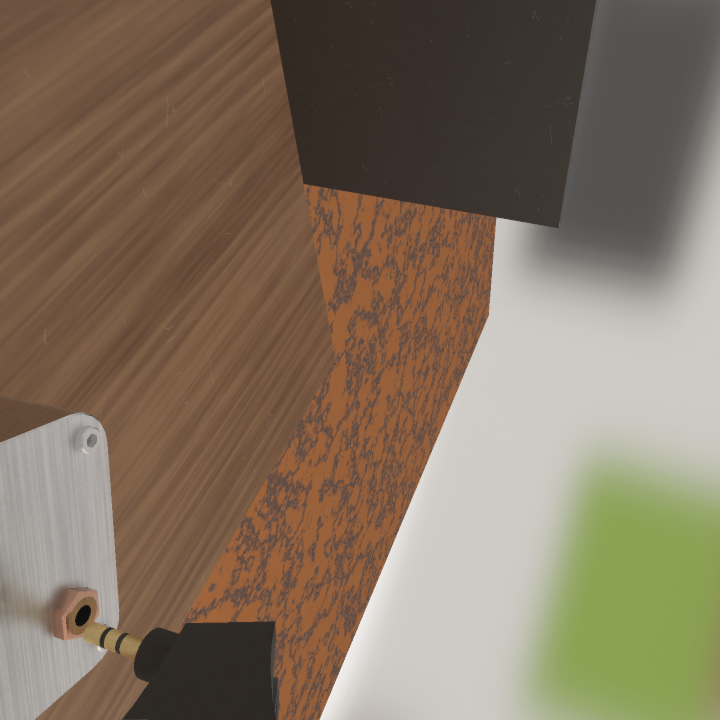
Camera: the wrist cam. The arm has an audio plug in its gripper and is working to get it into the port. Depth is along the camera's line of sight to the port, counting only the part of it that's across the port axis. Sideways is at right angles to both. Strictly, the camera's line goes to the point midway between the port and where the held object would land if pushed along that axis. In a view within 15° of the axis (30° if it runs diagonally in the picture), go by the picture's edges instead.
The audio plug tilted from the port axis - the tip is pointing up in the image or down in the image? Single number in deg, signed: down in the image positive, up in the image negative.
0

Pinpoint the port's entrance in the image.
(83, 615)

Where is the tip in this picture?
(88, 630)

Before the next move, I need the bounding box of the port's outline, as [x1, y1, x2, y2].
[74, 604, 90, 626]

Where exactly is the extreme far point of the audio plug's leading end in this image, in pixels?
(92, 632)

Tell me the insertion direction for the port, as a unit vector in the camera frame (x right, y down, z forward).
[-0.92, -0.14, 0.36]

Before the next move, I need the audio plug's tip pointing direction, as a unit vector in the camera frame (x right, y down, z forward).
[-0.92, -0.12, 0.37]

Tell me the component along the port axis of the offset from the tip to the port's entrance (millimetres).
2.0 mm

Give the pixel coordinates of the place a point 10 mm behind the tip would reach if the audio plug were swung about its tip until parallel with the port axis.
(133, 647)

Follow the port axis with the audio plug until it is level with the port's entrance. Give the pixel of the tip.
(79, 627)

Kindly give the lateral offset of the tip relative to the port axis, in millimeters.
2.1 mm
